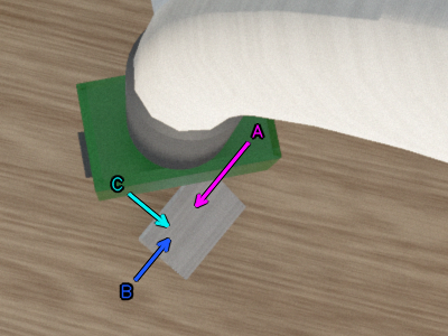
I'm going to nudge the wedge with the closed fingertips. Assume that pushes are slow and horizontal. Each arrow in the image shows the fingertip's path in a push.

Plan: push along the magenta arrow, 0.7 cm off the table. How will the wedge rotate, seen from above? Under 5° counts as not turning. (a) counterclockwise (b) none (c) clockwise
b
